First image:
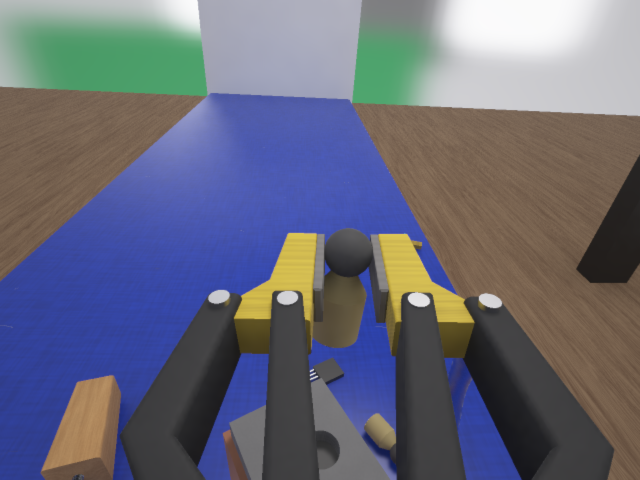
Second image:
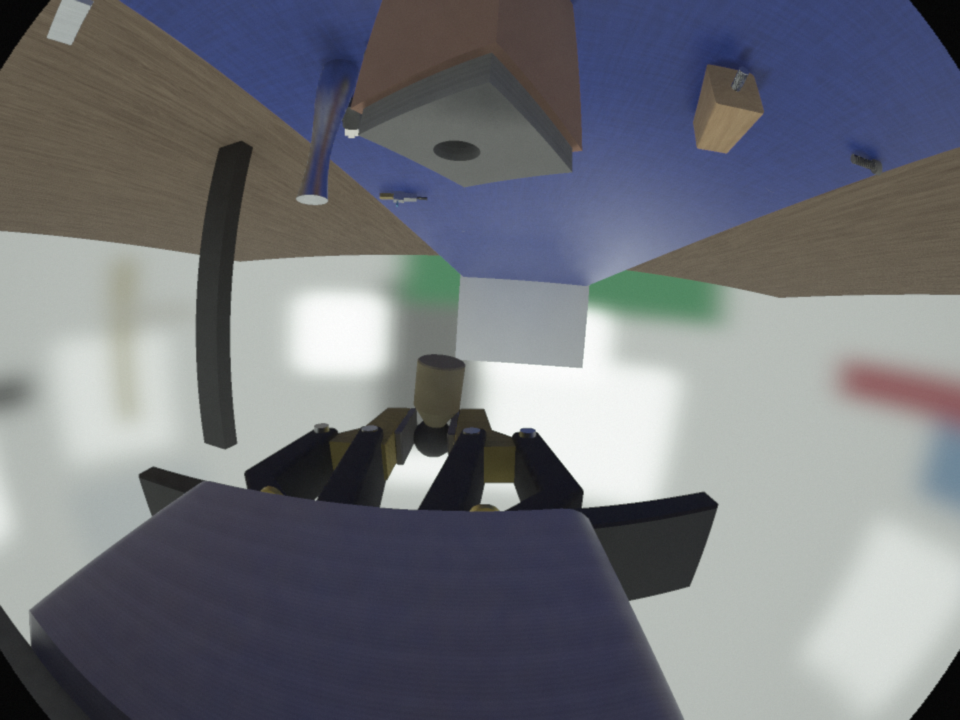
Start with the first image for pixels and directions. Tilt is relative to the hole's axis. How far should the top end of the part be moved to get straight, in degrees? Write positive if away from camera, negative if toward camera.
-9.6°
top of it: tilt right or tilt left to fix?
left
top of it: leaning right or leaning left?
right
